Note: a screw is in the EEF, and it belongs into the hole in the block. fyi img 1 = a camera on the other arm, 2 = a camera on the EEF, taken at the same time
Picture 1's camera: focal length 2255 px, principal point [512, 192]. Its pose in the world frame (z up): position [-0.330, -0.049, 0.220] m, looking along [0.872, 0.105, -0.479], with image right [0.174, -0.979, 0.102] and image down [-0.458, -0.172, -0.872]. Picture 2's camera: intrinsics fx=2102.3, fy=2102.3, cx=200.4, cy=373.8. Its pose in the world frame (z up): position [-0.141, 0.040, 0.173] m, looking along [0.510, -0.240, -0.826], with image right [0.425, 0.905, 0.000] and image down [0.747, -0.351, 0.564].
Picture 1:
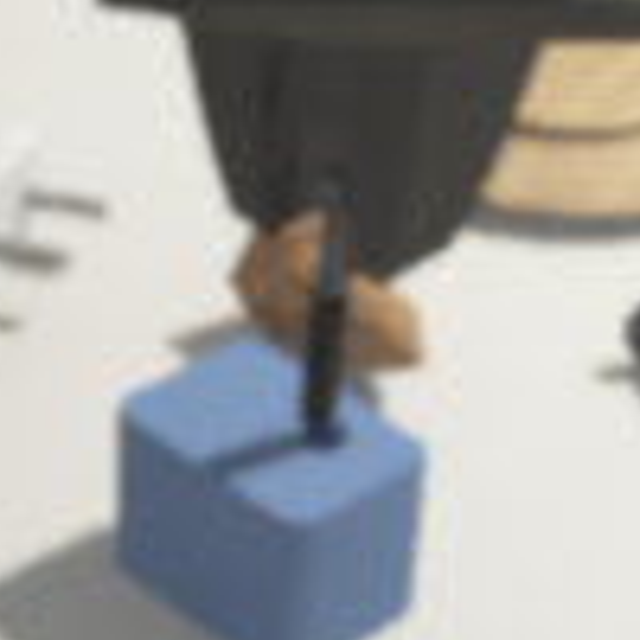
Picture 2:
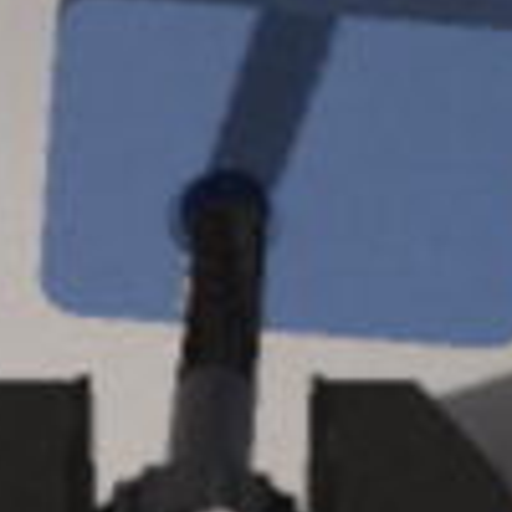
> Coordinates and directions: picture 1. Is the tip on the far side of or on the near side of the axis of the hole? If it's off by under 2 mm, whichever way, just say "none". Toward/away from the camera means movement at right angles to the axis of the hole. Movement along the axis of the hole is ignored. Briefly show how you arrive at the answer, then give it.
Picture 1: tip at [316, 417], hole at [319, 434]
Picture 2: tip at [229, 230], hole at [225, 217]
Let g be the gap along the axis, d the offset away from picture 1's camera, and s the offset to the right in picture 1
s ≈ -0.6 mm
In picture 1 it looks 2.4 mm out along the axis: 0.82 g + 0.58 d = 2.4
In picture 2 it looks 0.3 mm across the axis (right is positive): 0.59 d - 0.81 s = 0.3
Solving: g = 3.1 mm, d = -0.3 mm
=> none

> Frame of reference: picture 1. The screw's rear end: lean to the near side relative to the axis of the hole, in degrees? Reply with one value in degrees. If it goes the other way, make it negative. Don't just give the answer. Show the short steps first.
If it were straight, the screw would be seen about 55° from end-on
It's seen about 53° from end-on
Its rear end leans 55 - 53 = 2° to the near side, so its tip points to the far side
=> +2

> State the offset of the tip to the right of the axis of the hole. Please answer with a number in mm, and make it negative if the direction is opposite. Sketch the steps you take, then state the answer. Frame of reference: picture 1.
Tip at [316, 417], hole at [319, 434]
Gap along the axis ≈ 3.1 mm
Pushed straight in, it lands at [315, 435]
Its miss has a component of 4.1 px left
Scale that way ≈ 6.89 px/mm
Offset = 4.1 / 6.89 = 0.6 mm
=> -0.6
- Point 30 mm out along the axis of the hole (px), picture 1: [332, 257]
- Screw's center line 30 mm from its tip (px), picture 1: [338, 243]
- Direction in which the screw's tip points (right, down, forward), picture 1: [-0.14, 0.85, 0.51]
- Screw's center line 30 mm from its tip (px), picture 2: [209, 461]
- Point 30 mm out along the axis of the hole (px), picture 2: [229, 442]
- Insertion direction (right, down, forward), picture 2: [0.00, -0.56, 0.83]
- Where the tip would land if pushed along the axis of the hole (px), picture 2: [229, 210]
